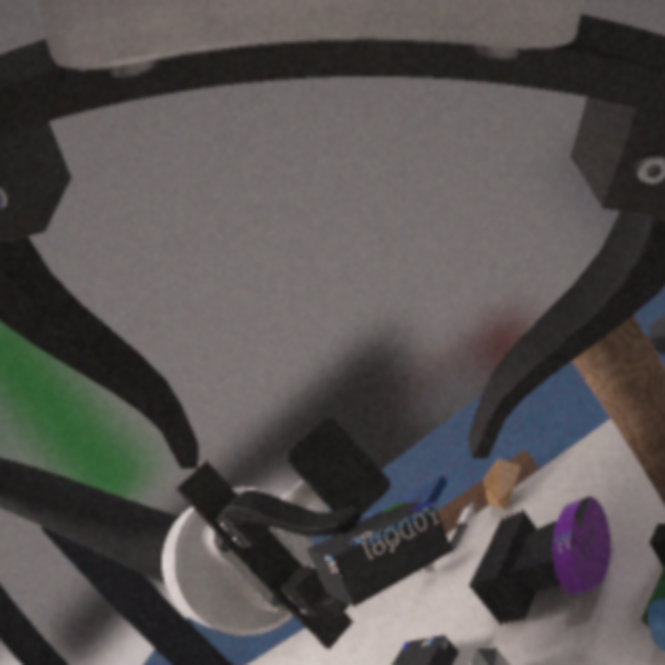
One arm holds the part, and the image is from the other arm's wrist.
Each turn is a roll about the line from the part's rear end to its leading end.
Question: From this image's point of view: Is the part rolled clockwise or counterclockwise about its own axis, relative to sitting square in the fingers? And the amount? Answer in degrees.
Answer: clockwise, 17°
